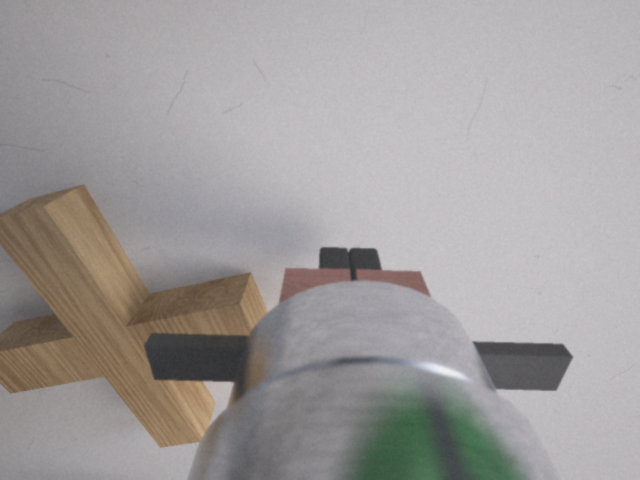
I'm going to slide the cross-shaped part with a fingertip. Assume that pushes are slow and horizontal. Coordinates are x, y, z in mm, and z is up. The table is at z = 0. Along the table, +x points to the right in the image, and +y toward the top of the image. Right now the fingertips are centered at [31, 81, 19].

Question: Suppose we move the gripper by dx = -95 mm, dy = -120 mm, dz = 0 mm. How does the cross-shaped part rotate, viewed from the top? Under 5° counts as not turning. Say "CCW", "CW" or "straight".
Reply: CW

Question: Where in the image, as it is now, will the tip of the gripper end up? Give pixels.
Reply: [176, 441]
